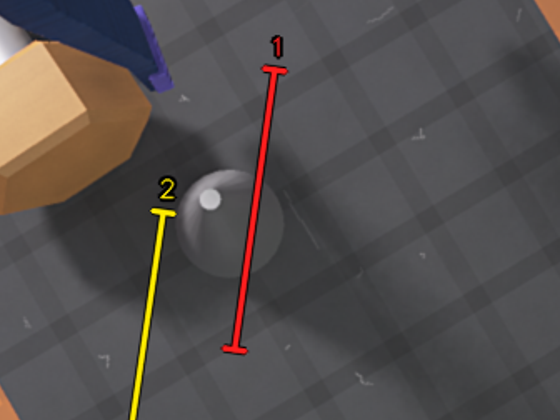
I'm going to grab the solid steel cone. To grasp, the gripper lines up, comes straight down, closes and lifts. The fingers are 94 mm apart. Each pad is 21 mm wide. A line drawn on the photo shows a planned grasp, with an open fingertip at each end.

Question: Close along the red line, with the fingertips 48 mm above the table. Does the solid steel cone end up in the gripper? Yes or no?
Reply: Yes
